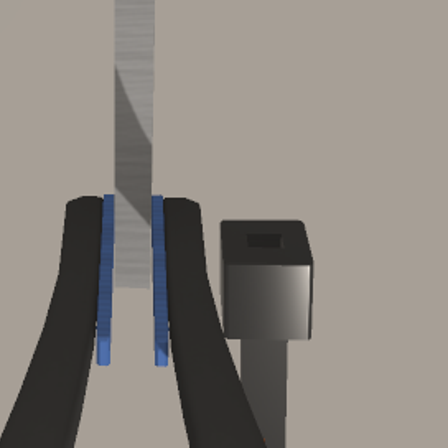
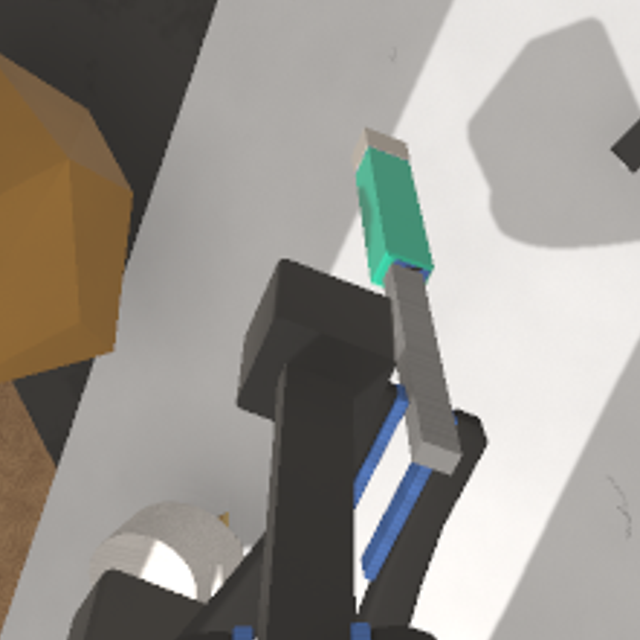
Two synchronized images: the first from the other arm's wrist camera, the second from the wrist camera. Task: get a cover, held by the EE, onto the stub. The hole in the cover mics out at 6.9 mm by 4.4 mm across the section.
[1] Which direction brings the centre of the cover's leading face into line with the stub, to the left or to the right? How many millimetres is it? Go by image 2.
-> Right, 14.3 mm

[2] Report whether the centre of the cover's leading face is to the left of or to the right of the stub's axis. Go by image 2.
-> Left

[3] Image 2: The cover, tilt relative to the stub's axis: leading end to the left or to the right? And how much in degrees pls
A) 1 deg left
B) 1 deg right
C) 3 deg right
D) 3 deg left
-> C

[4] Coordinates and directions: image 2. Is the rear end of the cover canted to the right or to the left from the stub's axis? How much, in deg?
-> Left, 3 deg

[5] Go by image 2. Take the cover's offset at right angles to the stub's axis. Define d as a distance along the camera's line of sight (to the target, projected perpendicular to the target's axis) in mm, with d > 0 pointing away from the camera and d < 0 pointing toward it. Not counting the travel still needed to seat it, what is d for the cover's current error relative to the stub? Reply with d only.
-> -26.3

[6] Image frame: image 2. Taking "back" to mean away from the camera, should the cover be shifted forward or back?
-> back
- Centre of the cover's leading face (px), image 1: (264, 240)
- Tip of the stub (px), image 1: (132, 280)
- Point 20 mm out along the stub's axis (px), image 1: (131, 368)
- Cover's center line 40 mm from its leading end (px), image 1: (263, 402)
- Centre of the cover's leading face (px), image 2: (317, 319)
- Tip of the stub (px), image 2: (436, 458)
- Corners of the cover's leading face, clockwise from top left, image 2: (280, 255), (395, 298), (354, 382), (242, 340)
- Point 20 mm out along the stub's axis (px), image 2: (452, 541)
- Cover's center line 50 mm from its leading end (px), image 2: (310, 539)
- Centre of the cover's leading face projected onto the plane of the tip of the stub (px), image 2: (317, 314)
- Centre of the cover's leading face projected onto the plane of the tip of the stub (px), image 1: (265, 233)
